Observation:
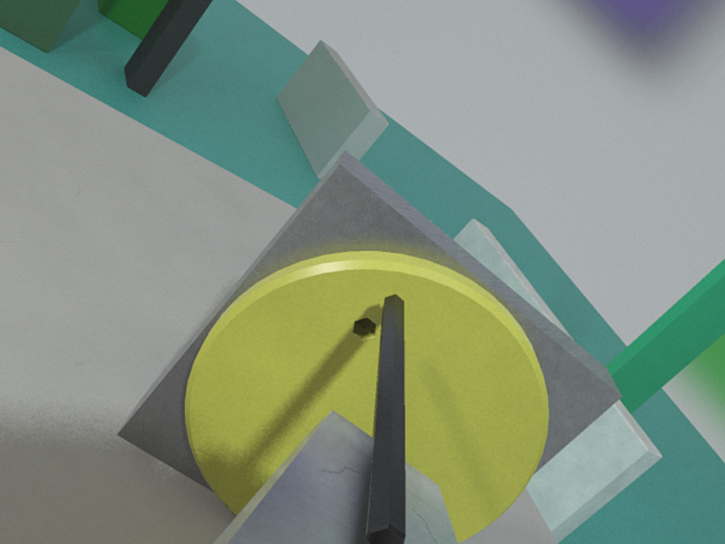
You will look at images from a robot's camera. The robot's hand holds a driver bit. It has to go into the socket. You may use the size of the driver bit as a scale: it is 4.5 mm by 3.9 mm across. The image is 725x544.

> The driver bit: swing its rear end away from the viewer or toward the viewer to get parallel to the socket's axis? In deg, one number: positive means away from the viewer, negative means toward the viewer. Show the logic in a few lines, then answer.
If it were straight, the driver bit would be seen about 25° from end-on
It's seen about 20° from end-on
Its rear end leans 25 - 20 = 5° toward the viewer, so its tip points away from the viewer
Answer: 5

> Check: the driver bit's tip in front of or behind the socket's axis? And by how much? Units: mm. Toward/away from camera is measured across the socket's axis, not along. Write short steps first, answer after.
Tip at (393, 303), socket at (364, 329)
Gap along the axis ≈ 6.3 mm
Pushed straight in, it lands at (393, 291)
Its miss has a component of 40.0 px toward the viewer
Scale that way ≈ 4.33 px/mm
Offset = 40.0 / 4.33 = 9.2 mm
Answer: 9.2 mm in front

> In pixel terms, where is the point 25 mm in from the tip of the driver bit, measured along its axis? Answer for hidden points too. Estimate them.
(391, 357)

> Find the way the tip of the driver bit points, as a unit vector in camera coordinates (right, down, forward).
[-0.04, -0.34, 0.94]

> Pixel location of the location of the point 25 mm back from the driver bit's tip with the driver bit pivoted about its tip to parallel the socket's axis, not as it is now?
(391, 367)

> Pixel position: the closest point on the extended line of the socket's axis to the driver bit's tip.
(363, 343)

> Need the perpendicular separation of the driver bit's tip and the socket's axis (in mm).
10.7
